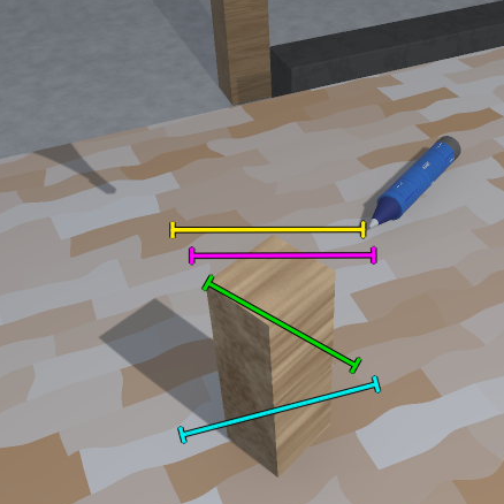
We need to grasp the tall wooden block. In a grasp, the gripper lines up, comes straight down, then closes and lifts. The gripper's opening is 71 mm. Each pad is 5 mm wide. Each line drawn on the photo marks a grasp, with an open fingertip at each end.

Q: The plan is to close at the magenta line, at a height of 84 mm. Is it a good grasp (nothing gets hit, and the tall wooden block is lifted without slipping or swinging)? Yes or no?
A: No
